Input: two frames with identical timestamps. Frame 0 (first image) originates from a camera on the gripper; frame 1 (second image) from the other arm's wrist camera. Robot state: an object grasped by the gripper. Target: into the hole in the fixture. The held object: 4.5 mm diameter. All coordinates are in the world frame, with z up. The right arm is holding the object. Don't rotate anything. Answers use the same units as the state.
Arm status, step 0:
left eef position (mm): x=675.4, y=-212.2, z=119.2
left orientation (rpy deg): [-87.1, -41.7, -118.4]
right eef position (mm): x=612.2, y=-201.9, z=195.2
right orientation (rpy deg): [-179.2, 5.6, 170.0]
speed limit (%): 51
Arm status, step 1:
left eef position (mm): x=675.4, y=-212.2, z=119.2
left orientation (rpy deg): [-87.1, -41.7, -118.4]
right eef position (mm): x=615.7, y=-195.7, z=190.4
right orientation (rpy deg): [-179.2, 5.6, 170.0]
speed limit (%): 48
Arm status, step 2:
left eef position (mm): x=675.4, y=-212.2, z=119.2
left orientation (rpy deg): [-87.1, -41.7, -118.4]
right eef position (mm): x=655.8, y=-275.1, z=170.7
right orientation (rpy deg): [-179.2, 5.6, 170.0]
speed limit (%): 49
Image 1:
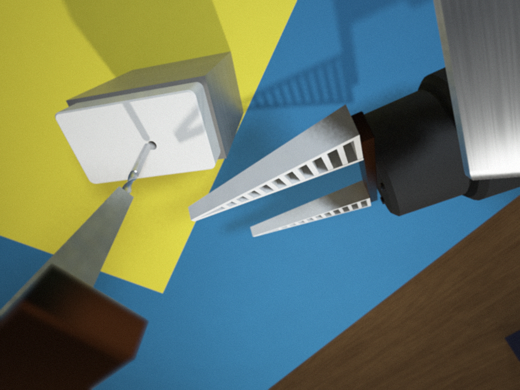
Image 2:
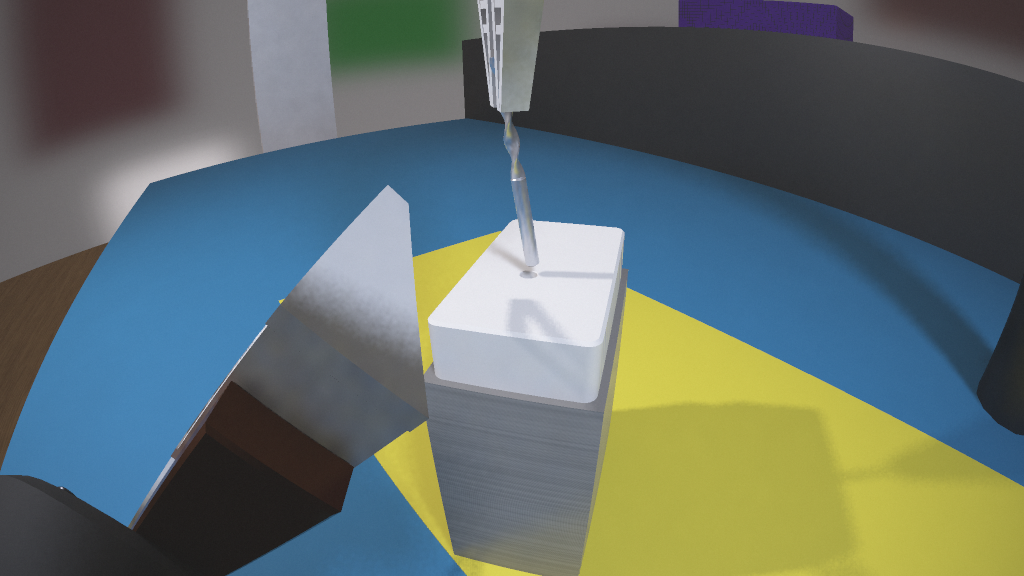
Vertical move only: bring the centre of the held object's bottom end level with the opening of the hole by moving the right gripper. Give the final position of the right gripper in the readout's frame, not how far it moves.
x=655.8, y=-275.1, z=167.2

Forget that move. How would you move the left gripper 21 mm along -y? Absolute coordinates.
x=675.4, y=-233.2, z=119.2

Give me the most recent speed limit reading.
49%
